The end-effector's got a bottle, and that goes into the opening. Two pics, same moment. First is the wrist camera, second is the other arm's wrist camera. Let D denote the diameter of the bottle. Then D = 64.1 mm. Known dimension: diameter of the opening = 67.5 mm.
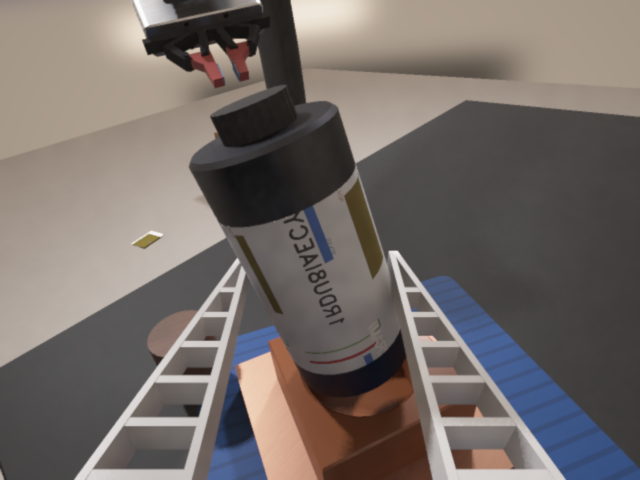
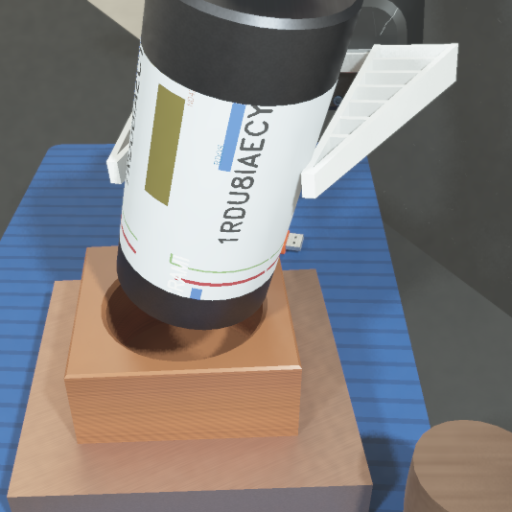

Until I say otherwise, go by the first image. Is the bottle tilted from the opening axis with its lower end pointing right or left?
right
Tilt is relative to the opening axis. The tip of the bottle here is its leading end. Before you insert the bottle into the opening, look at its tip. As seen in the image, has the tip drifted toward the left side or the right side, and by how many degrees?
The right side, 14 degrees
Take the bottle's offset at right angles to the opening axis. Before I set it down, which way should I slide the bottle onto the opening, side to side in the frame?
Right
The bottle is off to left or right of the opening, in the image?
Left
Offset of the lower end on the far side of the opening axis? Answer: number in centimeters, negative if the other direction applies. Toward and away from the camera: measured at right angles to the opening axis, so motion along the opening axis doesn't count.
-0.34
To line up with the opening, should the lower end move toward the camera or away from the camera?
away
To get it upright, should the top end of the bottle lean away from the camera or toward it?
toward
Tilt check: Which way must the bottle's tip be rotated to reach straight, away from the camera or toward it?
The tip must be rotated 3° away from the camera.
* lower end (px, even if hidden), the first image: [353, 349]
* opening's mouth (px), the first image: [359, 360]
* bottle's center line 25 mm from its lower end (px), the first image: [339, 317]
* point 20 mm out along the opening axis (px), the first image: [358, 337]
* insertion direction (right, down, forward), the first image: [0.10, 0.83, 0.55]
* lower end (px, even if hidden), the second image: [192, 273]
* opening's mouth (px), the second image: [183, 303]
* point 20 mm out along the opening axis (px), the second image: [181, 265]
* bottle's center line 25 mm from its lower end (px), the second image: [201, 229]
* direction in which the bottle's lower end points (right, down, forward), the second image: [-0.13, 0.70, 0.70]
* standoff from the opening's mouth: 1.42 cm
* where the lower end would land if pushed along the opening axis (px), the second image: [193, 300]
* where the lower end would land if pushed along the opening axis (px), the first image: [354, 365]
